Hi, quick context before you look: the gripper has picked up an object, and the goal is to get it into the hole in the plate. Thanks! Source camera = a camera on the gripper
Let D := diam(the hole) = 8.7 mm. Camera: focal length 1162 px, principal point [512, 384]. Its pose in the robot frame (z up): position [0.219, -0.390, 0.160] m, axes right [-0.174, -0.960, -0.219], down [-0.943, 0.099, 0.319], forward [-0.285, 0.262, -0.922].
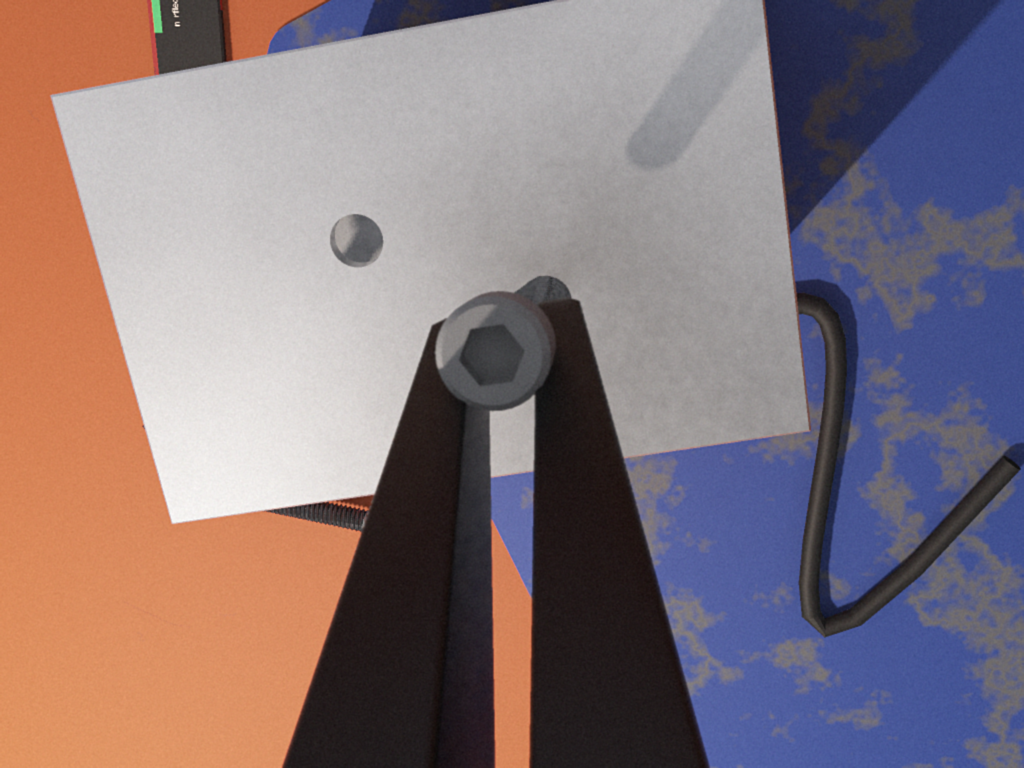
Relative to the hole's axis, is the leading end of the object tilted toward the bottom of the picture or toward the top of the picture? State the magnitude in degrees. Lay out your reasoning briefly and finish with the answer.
Leading end at [546, 301]
50 mm back along its center line: [497, 349]
If it were straight, that would be at [535, 405]
The difference has a component of 53.4 px toward the top of the picture
At about 8.7 px/mm, that's 53.4 / 8.7 = 6.1 mm
Its tail end leans asin(6.1 / 50) = 7° that way, so its leading end points toward the bottom of the picture
So: 7° down
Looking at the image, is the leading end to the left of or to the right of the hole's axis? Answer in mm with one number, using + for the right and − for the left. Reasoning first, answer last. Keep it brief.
Leading end at [546, 301], hole at [356, 240]
Gap along the axis ≈ 12.7 mm
Pushed straight in, it lands at [548, 283]
Its miss has a component of 191.4 px to the right
Scale that way ≈ 6.16 px/mm
Offset = 191.4 / 6.16 = 31.1 mm
So: 31.1
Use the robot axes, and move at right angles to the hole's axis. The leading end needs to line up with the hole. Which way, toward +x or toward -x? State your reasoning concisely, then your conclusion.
Move to the right ≈ -31.1 mm, along [-0.17, -0.97, -0.17]
Move toward the bottom of the picture ≈ -6.6 mm, along [-0.98, 0.17, 0.03]
x: -31.1 × -0.17 + -6.6 × -0.98 = 11.8 mm
So: +x
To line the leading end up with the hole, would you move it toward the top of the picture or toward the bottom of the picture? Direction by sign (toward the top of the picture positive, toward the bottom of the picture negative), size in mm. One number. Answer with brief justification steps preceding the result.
Leading end at [546, 301], hole at [356, 240]
Gap along the axis ≈ 12.7 mm
Pushed straight in, it lands at [548, 283]
Its miss has a component of 40.1 px toward the bottom of the picture
Scale that way ≈ 6.1 px/mm
Offset = 40.1 / 6.1 = 6.6 mm
So: 6.6
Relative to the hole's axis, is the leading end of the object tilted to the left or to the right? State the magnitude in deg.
5° right
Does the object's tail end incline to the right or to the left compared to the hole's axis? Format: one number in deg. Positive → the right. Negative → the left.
-5
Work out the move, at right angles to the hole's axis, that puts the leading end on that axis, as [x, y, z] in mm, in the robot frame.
[11.9, 29.0, 5.0]
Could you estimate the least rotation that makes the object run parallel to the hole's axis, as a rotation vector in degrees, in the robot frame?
[4, -8, -1]
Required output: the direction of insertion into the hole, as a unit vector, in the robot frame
[0.00, 0.17, -0.99]
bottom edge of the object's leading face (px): [546, 326]
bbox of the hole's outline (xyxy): [329, 214, 383, 267]
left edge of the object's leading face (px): [521, 300]
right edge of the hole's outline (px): [383, 241]
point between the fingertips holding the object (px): [512, 326]
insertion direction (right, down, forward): [0.05, -0.30, 0.95]
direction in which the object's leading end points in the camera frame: [0.14, -0.18, 0.97]
